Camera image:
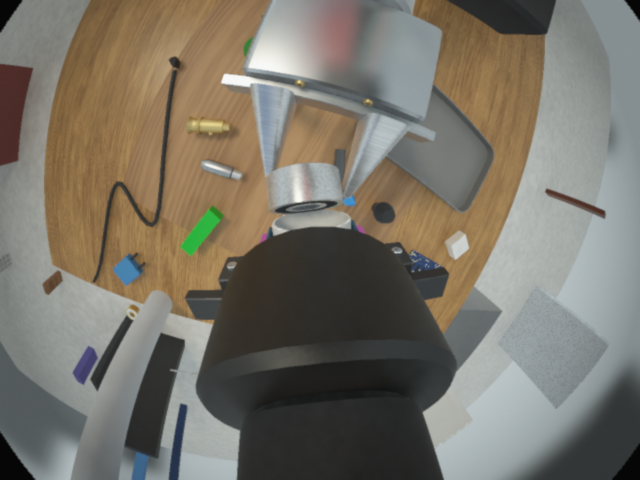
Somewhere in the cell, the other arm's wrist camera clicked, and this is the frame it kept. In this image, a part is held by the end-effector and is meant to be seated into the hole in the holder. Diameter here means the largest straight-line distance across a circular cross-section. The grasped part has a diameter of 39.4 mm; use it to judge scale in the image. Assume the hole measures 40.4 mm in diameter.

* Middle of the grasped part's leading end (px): x=306, y=207
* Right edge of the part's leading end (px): x=343, y=203
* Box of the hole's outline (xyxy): [274, 210, 347, 230]
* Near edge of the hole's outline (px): x=312, y=230
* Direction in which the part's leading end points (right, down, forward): [0.13, 0.99, -0.04]
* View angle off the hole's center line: 75 degrees
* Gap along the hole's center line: 7.3 mm
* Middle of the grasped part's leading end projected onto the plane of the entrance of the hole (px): x=307, y=220
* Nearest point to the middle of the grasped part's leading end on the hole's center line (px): x=310, y=205

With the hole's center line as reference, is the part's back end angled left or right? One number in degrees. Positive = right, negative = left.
-2

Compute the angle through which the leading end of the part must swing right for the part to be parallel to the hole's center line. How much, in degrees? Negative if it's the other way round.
-2

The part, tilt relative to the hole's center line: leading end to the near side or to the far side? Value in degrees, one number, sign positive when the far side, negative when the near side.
-21

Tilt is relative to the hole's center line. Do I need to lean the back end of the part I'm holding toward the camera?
Yes.

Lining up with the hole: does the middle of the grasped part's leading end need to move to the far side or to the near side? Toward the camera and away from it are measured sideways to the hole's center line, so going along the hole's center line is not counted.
Far side

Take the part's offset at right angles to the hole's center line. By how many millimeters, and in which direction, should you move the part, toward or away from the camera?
3.4 mm away from the camera

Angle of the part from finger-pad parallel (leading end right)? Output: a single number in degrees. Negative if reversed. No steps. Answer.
21
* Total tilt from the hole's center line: 21 degrees
